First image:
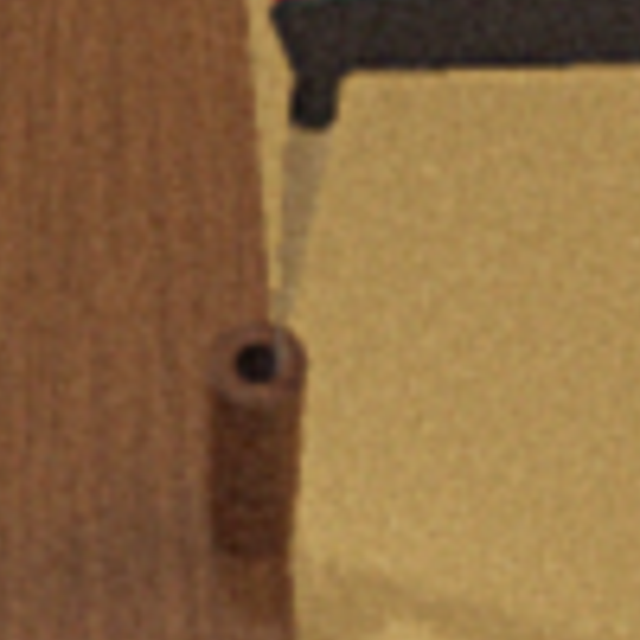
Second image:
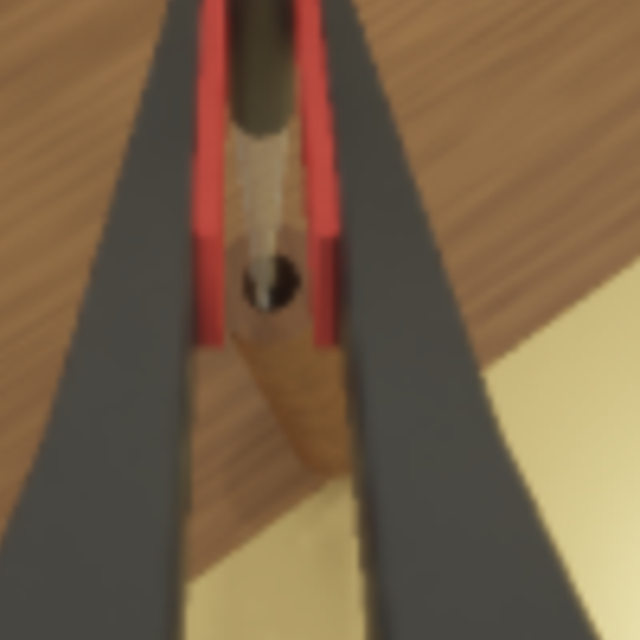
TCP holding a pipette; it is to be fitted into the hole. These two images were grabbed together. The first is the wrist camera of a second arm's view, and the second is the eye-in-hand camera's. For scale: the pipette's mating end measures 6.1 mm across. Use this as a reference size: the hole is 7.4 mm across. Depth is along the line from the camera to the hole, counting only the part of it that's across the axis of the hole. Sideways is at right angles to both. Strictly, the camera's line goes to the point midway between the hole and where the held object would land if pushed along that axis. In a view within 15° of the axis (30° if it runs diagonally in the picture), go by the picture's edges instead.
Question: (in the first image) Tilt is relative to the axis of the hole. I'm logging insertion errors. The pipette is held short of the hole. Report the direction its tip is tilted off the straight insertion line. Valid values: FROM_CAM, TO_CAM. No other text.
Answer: TO_CAM
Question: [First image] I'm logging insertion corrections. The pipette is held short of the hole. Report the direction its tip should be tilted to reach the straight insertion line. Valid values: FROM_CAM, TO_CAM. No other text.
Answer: FROM_CAM
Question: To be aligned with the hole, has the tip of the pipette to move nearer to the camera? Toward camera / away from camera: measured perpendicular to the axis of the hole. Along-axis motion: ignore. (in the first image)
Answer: no
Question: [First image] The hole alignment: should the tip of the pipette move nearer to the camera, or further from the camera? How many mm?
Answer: further, 2.2 mm
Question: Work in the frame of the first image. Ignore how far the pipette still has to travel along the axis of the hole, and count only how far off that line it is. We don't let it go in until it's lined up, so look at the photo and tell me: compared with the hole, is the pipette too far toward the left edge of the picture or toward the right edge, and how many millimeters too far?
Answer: Toward the right edge, 2.6 mm
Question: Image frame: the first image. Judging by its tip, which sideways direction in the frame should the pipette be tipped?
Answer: Right
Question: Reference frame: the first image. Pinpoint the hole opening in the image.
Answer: (258, 363)
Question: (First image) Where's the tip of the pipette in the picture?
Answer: (275, 372)
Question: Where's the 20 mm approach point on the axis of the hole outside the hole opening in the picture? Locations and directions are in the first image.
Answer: (260, 286)
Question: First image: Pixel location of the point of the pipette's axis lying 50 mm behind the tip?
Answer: (313, 110)
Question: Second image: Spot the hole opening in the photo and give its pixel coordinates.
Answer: (271, 282)
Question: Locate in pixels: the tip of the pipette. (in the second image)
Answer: (262, 306)
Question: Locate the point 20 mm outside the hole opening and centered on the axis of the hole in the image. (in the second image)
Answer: (238, 213)
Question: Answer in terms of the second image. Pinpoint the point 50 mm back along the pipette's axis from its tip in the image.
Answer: (261, 103)
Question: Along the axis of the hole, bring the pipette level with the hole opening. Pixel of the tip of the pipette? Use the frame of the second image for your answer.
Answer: (264, 309)
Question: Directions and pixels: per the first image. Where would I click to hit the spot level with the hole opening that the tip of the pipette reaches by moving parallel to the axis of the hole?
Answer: (275, 376)
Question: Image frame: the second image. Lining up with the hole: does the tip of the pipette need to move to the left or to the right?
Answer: right
